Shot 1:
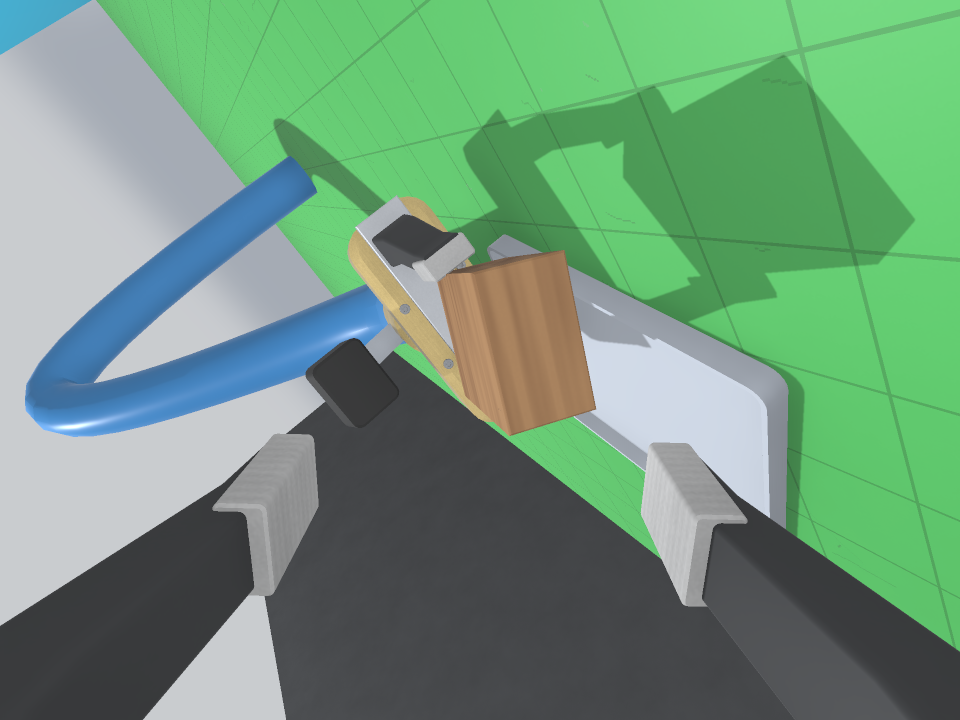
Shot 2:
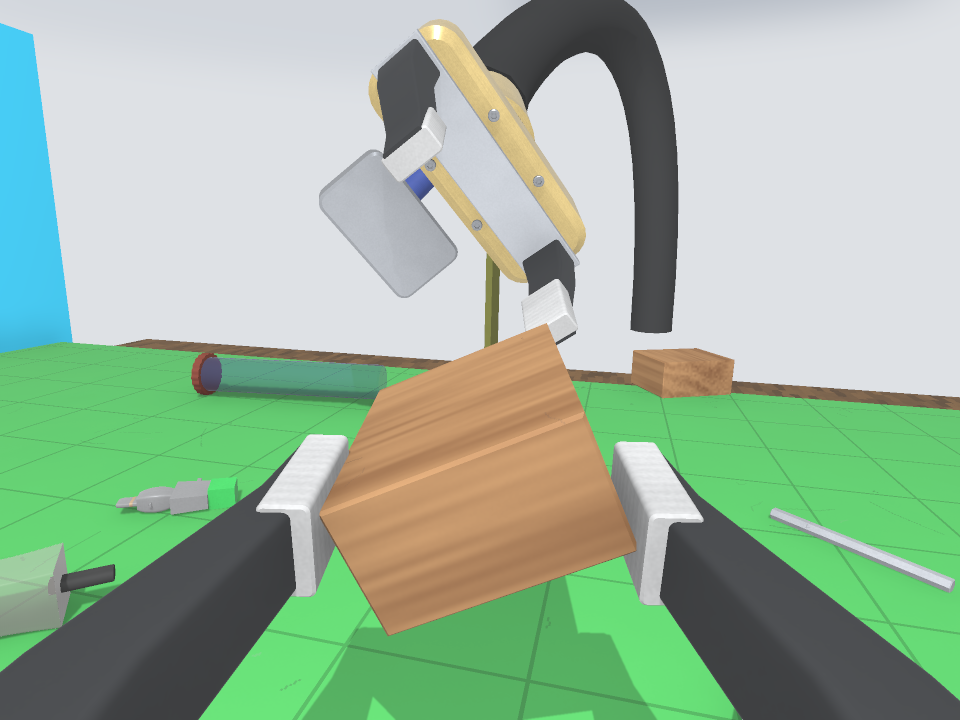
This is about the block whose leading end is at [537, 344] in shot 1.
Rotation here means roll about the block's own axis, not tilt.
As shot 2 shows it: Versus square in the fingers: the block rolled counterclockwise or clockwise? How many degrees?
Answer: counterclockwise, 24°

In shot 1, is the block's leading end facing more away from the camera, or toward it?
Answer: toward

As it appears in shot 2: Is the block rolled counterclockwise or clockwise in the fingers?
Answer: counterclockwise
